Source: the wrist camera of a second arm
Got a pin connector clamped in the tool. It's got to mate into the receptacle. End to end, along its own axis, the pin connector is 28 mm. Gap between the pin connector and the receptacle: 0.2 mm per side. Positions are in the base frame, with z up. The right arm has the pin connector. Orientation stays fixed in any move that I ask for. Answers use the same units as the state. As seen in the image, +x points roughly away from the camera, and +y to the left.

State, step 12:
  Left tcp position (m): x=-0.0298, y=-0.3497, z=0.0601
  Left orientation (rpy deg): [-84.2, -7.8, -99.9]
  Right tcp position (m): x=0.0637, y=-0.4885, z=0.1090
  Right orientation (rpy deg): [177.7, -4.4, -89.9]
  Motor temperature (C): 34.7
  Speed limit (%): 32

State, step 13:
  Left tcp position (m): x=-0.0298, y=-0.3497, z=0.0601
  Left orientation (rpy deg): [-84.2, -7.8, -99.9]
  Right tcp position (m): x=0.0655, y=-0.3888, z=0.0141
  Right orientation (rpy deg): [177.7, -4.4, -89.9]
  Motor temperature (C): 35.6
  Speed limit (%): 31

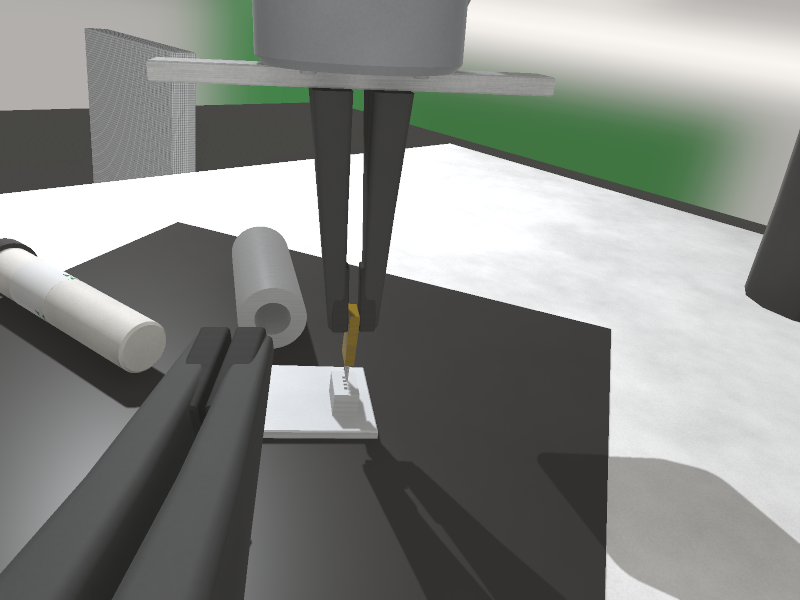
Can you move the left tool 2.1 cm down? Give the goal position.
x=-0.0298, y=-0.3497, z=0.0391

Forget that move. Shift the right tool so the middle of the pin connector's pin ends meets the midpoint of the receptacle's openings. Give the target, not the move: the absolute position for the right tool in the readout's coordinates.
x=0.0655, y=-0.3889, z=0.0107
